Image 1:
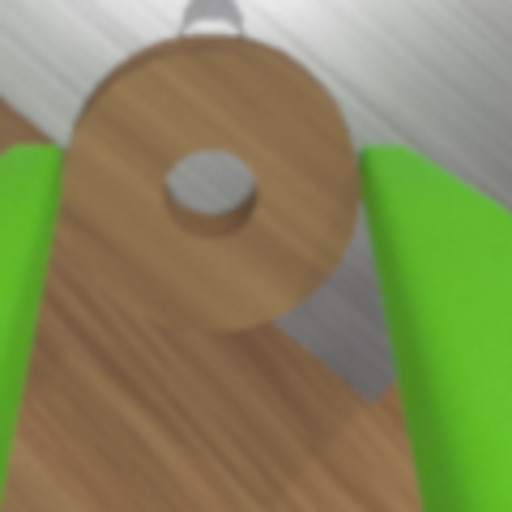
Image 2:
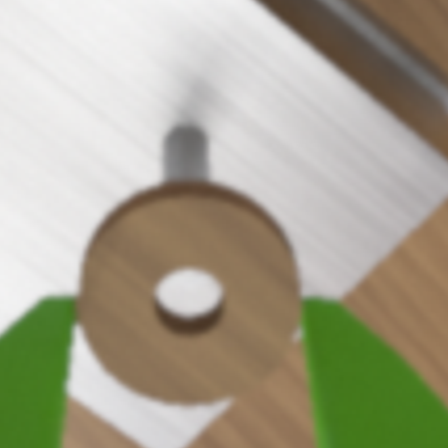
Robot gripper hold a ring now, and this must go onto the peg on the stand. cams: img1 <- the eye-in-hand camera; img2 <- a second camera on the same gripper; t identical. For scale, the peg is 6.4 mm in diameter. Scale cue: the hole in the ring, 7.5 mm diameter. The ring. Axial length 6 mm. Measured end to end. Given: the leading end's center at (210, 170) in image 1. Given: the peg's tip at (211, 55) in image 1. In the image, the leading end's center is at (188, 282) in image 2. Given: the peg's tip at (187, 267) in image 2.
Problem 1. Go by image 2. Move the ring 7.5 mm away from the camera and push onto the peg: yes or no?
No. Tilt the ring's tail end 9° away from the camera, pivoting on its leading end. Then make that move, and slide it straight on.
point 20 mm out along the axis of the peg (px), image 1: (209, 87)
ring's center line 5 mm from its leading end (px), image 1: (210, 191)
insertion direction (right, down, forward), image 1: [0.01, -0.20, 0.98]
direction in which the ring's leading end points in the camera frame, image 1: [0.00, -0.35, 0.94]
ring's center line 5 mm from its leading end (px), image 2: (189, 301)
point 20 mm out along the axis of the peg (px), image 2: (188, 363)
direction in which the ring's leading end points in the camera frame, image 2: [-0.01, -0.34, 0.94]
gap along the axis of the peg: 15.7 mm
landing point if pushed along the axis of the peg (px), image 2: (187, 210)
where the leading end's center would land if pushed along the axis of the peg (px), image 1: (211, 138)
